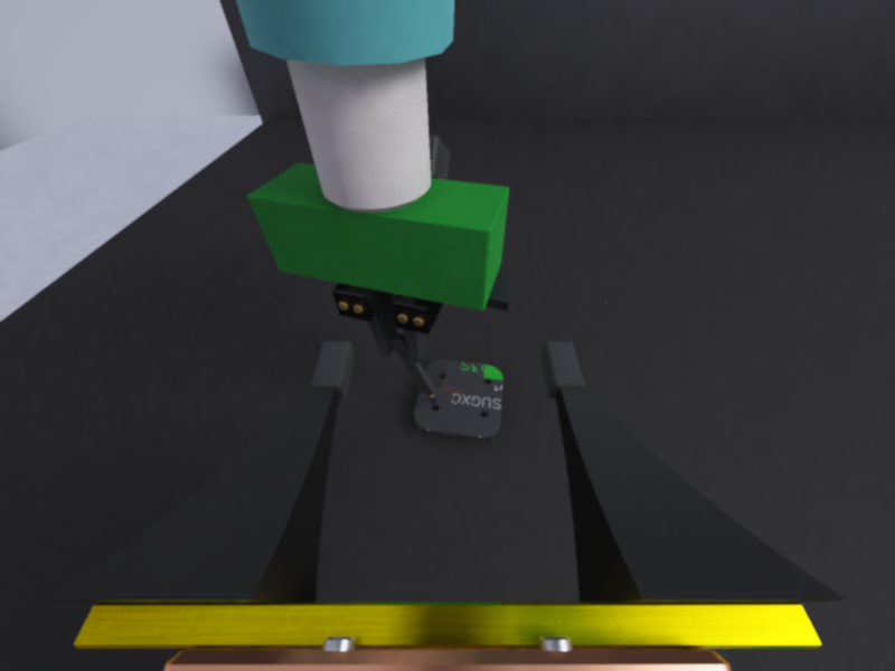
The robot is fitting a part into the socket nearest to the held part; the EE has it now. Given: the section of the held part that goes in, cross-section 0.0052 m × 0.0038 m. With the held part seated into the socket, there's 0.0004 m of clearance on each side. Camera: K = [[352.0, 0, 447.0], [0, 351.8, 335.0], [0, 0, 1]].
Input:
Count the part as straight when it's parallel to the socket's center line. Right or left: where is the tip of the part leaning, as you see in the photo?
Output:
right
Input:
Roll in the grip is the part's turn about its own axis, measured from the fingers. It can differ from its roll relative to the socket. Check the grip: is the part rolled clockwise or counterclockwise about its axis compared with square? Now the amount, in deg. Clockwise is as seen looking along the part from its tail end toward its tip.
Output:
Can't tell exactly from this view: somewhere between 31° clockwise and 10° counterclockwise. A closer look or another angle would help.
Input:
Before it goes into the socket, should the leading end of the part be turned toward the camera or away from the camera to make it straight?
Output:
away
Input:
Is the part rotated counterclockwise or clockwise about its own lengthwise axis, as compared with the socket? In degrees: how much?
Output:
Unclear from this view: probably between 30° clockwise and 11° counterclockwise. I'd look again from closer, or from another side.
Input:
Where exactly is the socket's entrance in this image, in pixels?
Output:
[435, 407]
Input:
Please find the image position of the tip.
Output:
[434, 401]
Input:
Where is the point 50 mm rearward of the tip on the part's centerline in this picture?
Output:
[406, 354]
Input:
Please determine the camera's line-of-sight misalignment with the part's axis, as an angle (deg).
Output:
41°
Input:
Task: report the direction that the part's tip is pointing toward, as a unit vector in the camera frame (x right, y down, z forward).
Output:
[0.31, 0.69, 0.65]
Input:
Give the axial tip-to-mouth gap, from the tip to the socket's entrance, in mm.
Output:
5.1 mm
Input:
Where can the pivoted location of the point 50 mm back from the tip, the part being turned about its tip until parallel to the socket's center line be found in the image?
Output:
[430, 354]
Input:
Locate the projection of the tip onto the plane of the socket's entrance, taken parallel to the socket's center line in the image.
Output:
[434, 405]
